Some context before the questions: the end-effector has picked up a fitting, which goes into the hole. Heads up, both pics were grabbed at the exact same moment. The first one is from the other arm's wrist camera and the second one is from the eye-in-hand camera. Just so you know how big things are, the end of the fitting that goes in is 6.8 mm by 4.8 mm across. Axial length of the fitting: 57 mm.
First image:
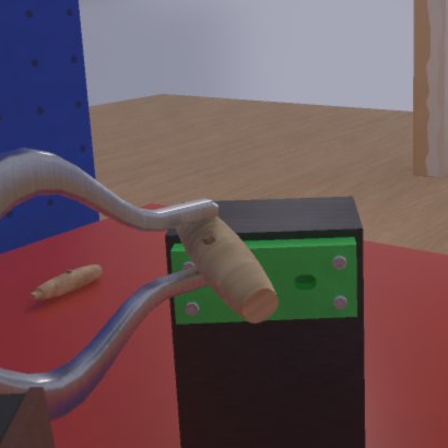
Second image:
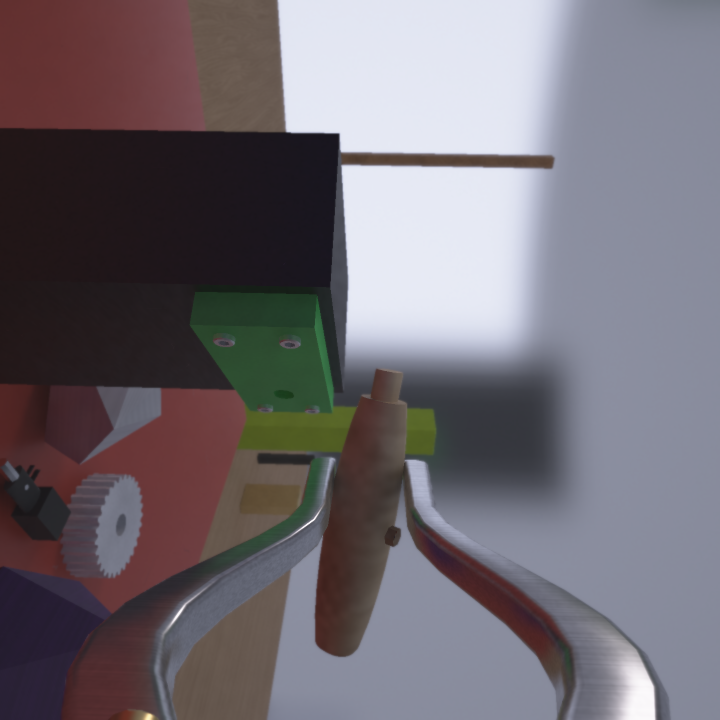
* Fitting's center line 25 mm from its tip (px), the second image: (366, 491)
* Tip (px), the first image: (183, 210)
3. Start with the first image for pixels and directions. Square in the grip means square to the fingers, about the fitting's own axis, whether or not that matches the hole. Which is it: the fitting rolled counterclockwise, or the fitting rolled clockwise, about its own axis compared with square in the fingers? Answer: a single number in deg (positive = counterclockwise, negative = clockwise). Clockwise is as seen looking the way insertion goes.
27
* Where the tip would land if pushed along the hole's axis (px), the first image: (186, 204)
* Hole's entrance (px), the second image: (283, 394)
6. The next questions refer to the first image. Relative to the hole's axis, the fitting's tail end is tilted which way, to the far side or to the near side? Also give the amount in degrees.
4° to the far side
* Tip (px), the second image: (389, 370)
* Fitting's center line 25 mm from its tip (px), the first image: (212, 246)
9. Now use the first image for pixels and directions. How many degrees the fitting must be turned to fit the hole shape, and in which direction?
25° clockwise
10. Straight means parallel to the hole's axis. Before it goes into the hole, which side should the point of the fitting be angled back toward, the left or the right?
It should be angled back toward the right.
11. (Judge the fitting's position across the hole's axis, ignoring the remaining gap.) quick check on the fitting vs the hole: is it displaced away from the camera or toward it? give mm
toward the camera, 18.8 mm
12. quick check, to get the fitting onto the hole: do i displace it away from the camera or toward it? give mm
away from the camera, 18.8 mm
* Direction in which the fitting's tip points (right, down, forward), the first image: [-0.48, -0.35, 0.80]
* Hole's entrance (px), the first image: (305, 282)
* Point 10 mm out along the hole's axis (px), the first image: (305, 294)
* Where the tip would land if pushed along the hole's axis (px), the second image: (390, 342)
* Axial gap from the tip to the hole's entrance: 6.3 mm
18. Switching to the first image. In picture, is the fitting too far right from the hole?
No
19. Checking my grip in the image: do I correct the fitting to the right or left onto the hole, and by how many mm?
Right, 40.6 mm
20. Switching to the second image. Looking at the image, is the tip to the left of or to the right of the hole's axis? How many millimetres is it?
23.8 mm right
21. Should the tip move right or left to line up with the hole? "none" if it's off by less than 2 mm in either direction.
Left
